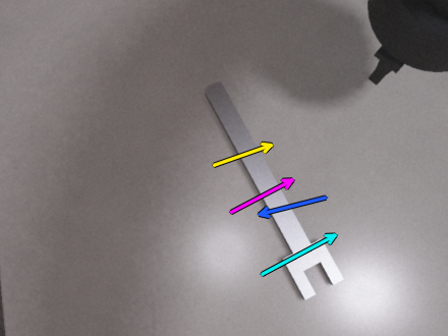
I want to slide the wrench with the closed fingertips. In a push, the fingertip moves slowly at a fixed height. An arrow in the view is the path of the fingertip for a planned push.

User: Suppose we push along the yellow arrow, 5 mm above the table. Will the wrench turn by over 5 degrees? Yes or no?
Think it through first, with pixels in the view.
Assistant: The push goes from (214, 165) to (271, 145).
In the view, it goes mostly right.
The center of mass is at (271, 195).
The push's line passes above the center of mass.
Pushing right, above the center of mass, turns it clockwise.
Answer: Yes
